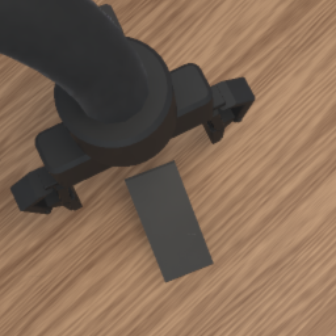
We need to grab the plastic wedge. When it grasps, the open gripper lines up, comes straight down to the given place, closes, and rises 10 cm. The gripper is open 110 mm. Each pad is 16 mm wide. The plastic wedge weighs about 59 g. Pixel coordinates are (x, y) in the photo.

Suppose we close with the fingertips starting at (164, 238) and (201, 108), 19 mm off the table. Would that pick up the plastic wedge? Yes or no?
No
